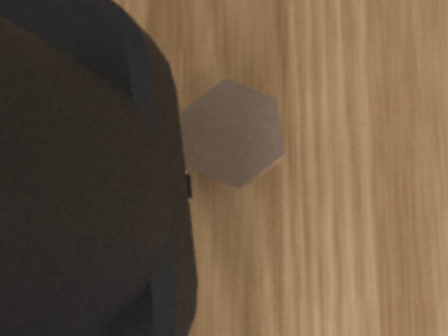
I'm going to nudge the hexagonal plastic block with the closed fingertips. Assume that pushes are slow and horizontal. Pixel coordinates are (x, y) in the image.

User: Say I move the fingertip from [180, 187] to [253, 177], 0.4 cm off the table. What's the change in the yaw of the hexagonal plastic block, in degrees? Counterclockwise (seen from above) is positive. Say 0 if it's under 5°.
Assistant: 37
